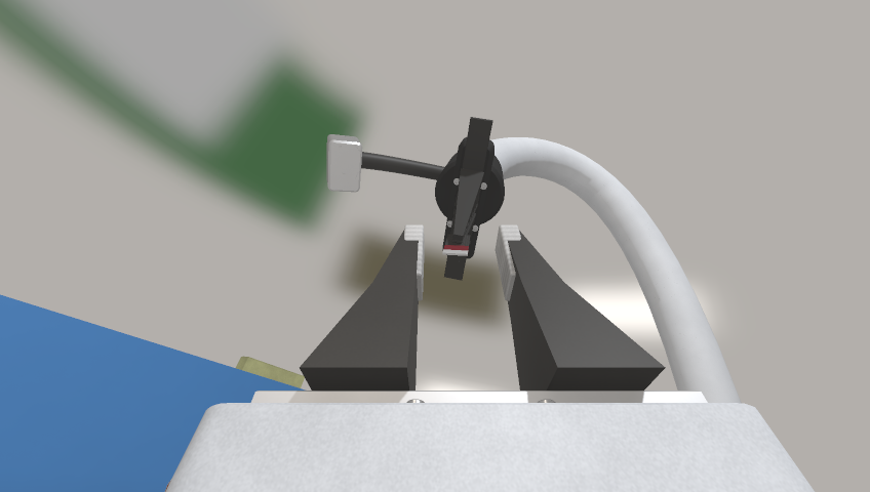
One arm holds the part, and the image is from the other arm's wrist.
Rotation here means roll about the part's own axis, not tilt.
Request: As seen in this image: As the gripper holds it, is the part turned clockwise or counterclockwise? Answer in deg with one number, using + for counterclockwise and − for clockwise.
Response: 8
